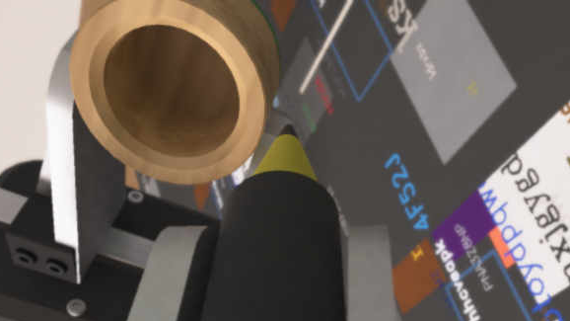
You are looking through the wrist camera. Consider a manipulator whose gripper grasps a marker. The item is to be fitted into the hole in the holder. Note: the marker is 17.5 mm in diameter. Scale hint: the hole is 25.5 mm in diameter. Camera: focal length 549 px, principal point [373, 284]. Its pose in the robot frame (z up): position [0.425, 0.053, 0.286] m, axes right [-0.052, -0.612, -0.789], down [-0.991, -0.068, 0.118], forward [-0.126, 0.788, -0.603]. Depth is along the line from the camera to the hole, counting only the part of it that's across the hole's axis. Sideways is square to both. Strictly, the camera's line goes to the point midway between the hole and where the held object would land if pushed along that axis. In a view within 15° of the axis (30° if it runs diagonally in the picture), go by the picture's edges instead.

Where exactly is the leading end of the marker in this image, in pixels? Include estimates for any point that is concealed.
[288, 128]

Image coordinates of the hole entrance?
[170, 99]

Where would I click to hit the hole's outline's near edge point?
[195, 38]

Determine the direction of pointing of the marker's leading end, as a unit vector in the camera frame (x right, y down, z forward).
[-0.08, -0.67, 0.74]

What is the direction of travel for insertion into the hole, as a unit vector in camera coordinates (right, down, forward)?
[-0.03, -0.60, 0.80]

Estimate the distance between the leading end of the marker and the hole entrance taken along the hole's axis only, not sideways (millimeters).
1.5 mm

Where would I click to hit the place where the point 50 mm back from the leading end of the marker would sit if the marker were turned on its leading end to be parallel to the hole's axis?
[251, 283]

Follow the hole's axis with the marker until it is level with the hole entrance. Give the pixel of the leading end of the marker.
[289, 125]

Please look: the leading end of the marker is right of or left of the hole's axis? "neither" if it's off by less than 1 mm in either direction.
right

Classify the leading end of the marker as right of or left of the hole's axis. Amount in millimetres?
right, 21.5 mm

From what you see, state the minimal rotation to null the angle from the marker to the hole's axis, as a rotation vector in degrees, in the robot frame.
[-2, 4, 3]

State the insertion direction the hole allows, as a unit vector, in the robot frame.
[0.50, 0.69, -0.53]

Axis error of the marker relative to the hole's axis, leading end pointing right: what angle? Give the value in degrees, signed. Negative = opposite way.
-5.1

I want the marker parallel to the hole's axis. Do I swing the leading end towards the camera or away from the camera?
away

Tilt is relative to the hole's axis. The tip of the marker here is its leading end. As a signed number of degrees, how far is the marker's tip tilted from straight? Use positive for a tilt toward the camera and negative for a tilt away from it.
+2.3°
